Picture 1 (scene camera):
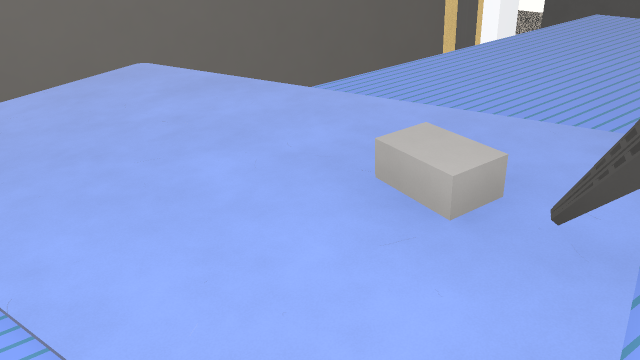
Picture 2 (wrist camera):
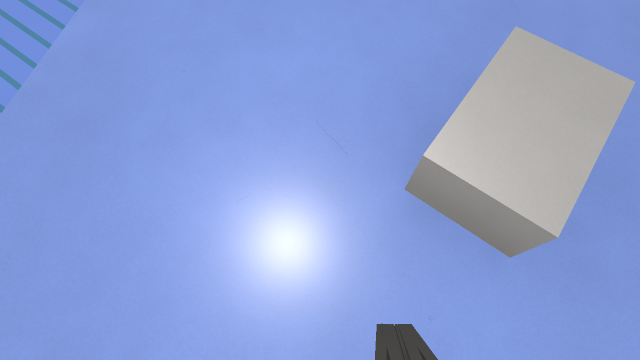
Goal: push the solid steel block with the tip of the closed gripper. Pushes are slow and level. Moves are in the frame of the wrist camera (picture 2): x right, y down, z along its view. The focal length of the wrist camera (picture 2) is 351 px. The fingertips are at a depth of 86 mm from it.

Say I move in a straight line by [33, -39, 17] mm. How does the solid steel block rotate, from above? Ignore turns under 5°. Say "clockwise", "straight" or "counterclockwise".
straight
